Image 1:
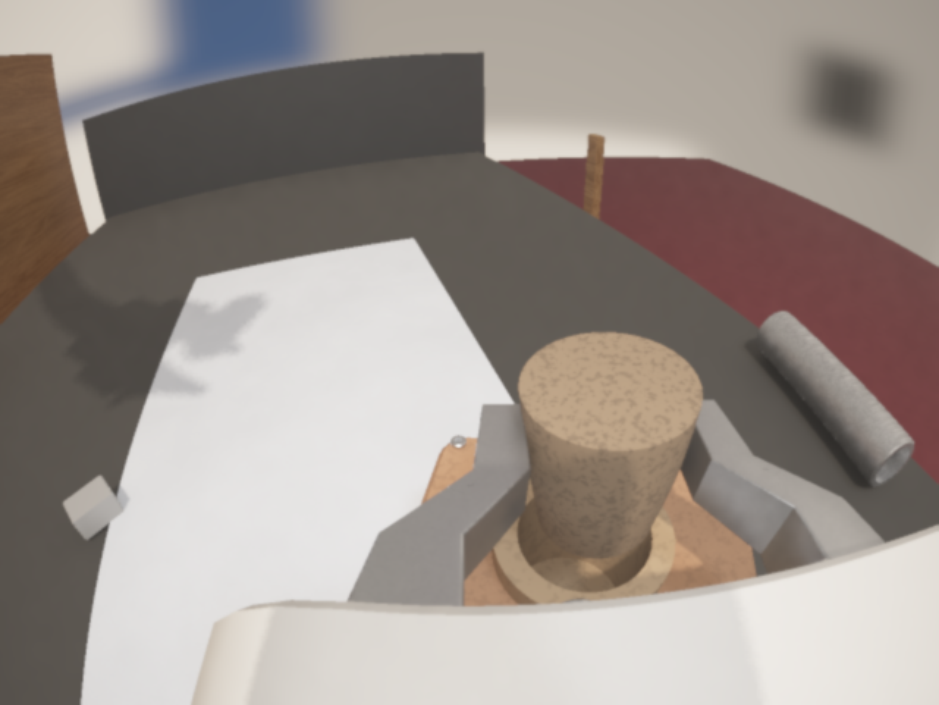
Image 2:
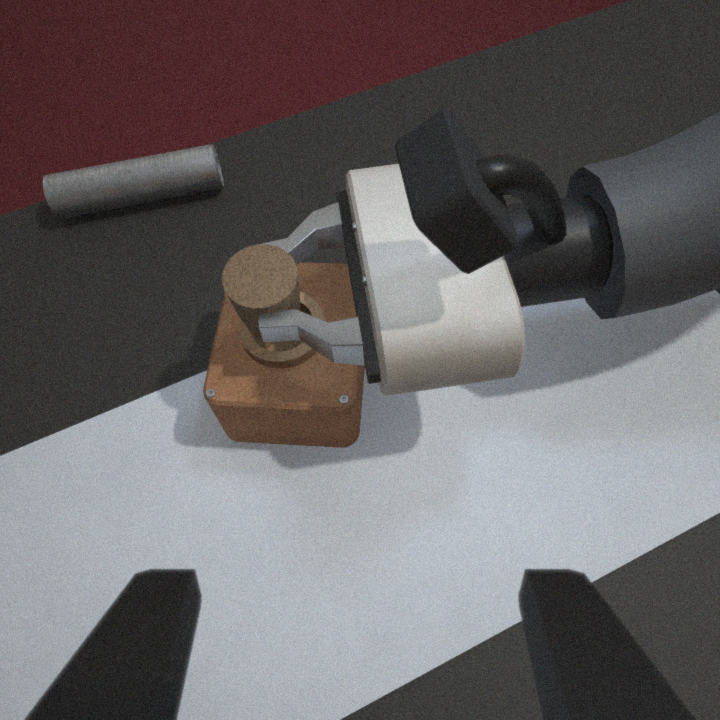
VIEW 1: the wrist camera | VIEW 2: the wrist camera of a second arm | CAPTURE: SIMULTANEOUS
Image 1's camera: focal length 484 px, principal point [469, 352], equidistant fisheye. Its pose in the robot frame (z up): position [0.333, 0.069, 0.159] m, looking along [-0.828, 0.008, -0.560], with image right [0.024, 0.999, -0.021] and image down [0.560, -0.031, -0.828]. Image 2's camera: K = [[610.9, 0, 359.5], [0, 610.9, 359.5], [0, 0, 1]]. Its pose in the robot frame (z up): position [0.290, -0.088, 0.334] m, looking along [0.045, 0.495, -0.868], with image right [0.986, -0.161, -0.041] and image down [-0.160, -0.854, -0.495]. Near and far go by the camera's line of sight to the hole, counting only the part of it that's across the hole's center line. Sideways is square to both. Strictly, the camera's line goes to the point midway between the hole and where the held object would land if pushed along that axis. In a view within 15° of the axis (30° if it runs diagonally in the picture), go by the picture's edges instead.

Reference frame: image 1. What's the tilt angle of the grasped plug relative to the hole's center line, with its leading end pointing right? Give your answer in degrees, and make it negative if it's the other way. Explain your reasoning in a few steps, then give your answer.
Leading end at [596, 508]
30 mm back along its center line: [607, 419]
If it were straight, that would be at [618, 418]
The difference has a component of 10.3 px left
At about 4.81 px/mm, that's 10.3 / 4.81 = 2.1 mm
Its rear end leans asin(2.1 / 30) = 4° that way, so its leading end points right
Answer: 4
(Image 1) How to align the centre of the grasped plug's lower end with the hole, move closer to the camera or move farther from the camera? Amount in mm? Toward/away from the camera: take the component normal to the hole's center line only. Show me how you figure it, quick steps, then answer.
Image 1: leading end at [596, 508], hole at [585, 532]
Image 2: leading end at [272, 316], hole at [281, 324]
Let g be the gap along the axis, d the offset away from image 1's camera, and s the offset to the right in image 1
s ≈ 0.9 mm
In image 1 it looks 6.4 mm out along the axis: 0.59 g + 0.81 d = 6.4
In image 2 it looks -3.4 mm across the axis (right is positive): -0.86 d + 0.51 s = -3.4
Solving: g = 4.7 mm, d = 4.5 mm
Answer: 4.5 mm closer
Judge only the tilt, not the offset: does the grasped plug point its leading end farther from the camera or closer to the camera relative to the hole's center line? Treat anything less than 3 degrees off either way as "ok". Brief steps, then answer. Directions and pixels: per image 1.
Leading end at [596, 508]
30 mm back along its center line: [607, 419]
If it were straight, that would be at [618, 418]
The difference has a component of 3.3 px closer to the camera
At about 3.18 px/mm, that's 3.3 / 3.18 = 1.0 mm
Its rear end leans asin(1.0 / 30) = 2° that way, so its leading end points farther from the camera
Answer: ok
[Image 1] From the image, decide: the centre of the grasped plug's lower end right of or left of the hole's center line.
right
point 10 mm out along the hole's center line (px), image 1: [592, 508]
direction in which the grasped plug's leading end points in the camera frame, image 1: [0.10, 0.82, 0.56]
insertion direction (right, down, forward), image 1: [0.02, 0.83, 0.56]
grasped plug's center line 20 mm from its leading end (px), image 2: [266, 296]
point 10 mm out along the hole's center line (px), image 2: [278, 313]
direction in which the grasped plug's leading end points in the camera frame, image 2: [0.02, 0.43, 0.90]
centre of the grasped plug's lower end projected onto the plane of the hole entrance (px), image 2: [274, 321]
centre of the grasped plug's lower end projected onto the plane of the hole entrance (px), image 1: [593, 519]
